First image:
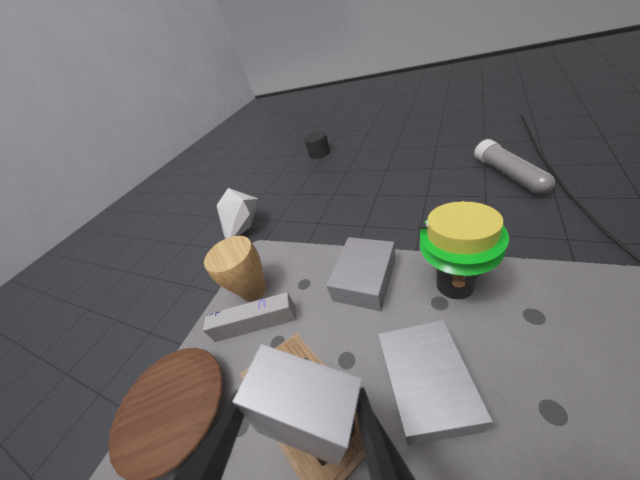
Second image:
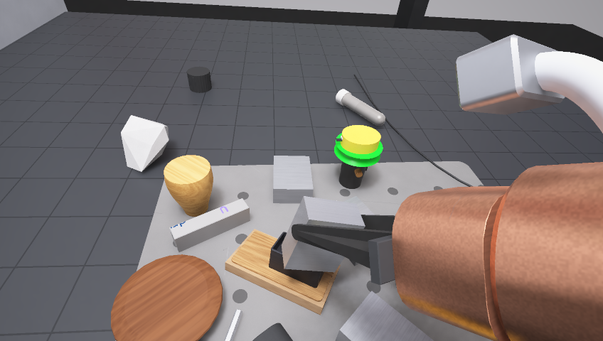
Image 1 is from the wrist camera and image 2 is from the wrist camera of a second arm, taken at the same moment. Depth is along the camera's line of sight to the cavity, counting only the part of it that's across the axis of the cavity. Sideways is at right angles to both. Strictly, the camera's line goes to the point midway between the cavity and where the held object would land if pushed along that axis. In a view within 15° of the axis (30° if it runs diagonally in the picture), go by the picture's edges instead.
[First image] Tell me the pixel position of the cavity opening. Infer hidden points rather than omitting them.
(311, 398)
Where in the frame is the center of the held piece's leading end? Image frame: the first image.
(304, 423)
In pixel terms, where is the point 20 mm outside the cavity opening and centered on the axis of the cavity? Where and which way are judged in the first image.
(306, 380)
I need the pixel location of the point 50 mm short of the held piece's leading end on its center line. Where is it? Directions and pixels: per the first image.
(299, 395)
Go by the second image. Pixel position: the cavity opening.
(301, 249)
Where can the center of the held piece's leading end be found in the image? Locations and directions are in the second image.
(307, 258)
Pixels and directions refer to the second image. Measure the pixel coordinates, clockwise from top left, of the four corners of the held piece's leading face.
(281, 245), (328, 249), (334, 272), (284, 268)
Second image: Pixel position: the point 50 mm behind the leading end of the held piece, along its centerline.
(330, 217)
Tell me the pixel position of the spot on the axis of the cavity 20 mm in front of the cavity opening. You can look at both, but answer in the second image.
(304, 232)
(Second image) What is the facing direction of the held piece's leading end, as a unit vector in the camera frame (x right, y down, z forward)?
[-0.31, 0.75, 0.58]
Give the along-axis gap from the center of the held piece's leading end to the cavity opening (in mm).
4.8 mm
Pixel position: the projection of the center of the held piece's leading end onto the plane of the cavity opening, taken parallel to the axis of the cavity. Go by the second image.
(306, 262)
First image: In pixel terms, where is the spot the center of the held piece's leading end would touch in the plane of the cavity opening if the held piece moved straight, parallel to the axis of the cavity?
(305, 427)
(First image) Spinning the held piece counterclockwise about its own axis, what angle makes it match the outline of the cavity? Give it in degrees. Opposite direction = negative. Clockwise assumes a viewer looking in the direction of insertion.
-33
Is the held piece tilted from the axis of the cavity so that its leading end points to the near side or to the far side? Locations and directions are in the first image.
Far side
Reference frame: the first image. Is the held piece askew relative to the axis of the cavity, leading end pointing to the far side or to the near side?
Far side
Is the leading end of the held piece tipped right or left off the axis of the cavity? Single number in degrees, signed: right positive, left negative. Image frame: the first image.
-3
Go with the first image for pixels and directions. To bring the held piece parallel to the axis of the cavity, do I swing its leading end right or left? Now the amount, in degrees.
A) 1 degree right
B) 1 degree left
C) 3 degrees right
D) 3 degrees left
C
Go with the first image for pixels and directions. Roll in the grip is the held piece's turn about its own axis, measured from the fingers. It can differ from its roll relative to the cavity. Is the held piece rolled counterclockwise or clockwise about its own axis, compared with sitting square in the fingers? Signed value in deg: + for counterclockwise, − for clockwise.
-19
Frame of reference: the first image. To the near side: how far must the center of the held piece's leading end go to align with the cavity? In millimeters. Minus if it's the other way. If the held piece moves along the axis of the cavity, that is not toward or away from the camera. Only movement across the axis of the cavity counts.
-12.7
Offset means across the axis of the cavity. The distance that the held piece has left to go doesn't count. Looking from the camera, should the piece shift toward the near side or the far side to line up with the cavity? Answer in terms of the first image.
Far side
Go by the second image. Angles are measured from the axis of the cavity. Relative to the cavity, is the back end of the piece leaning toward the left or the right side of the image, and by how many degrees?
Toward the right side, 11 degrees
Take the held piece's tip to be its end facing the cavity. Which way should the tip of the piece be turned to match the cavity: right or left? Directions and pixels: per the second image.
Right
